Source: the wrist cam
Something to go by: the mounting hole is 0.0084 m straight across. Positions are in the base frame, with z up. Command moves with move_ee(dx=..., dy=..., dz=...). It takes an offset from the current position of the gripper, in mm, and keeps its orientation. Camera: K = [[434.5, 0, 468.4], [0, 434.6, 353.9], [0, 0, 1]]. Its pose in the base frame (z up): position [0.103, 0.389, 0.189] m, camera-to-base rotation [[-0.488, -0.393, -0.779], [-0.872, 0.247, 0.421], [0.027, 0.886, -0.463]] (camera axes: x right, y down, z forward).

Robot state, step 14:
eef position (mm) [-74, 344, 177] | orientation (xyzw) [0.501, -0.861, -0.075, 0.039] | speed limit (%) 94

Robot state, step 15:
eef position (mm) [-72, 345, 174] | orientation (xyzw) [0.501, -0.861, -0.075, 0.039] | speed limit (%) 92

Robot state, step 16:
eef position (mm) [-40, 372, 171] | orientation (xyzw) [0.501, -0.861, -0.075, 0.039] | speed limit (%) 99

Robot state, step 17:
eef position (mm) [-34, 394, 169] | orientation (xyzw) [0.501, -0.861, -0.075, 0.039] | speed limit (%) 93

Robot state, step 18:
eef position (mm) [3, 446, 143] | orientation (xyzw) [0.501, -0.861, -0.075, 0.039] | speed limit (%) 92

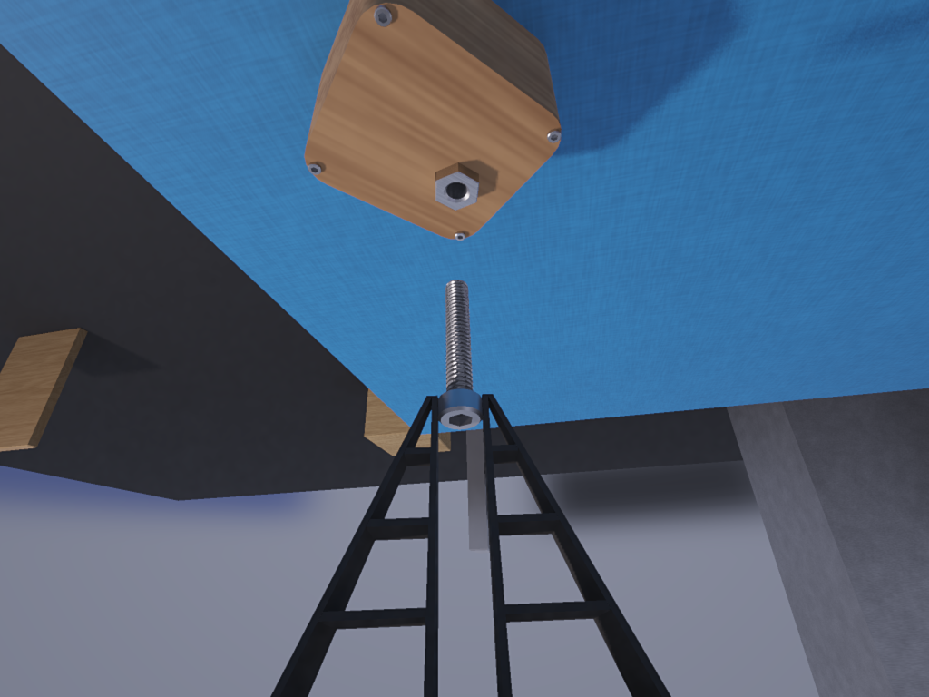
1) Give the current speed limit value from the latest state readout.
92%

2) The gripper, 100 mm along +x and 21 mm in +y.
move_ee(dx=100, dy=21, dz=0)

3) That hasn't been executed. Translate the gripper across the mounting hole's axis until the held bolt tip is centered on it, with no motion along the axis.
move_ee(dx=-1, dy=0, dz=0)

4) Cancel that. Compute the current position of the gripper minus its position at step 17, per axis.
[37, 52, -26]
